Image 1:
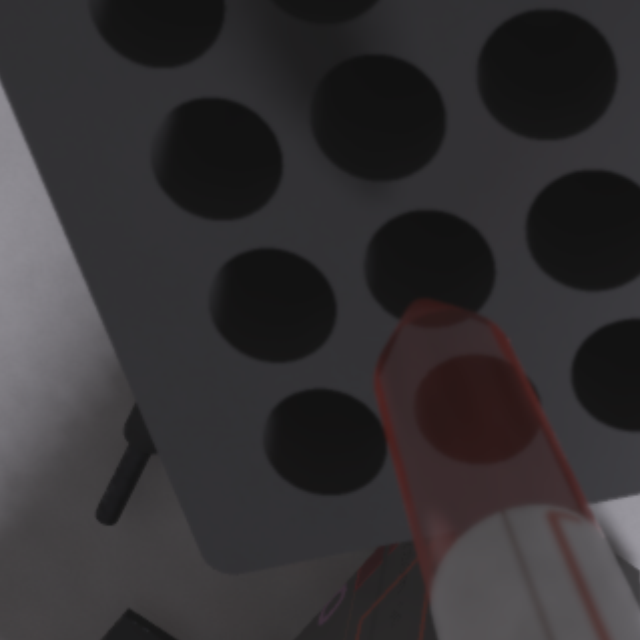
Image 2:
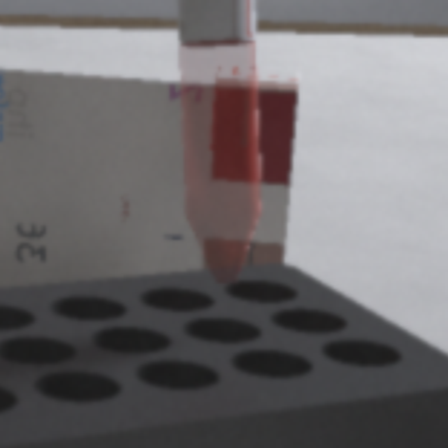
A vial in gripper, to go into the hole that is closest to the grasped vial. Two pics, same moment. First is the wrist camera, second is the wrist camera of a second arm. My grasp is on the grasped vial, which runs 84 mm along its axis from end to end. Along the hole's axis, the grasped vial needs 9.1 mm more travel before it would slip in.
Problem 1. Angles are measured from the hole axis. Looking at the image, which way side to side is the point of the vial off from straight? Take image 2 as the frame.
Right
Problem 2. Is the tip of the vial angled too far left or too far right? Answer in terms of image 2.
Too far right
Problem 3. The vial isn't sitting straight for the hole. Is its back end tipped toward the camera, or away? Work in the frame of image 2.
Away
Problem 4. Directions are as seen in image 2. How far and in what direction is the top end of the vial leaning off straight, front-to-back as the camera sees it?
15° away from the camera
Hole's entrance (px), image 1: [429, 269]
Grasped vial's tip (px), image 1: [422, 313]
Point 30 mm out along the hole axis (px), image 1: [397, 438]
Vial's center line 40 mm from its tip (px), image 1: [517, 569]
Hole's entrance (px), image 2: [222, 330]
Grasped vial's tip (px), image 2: [225, 282]
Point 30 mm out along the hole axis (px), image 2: [233, 168]
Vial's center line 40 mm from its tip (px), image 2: [217, 55]
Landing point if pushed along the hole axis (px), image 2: [222, 329]
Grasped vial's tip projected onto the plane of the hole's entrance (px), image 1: [430, 270]
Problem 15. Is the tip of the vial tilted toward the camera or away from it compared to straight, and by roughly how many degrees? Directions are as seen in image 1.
Away from the camera, 6°
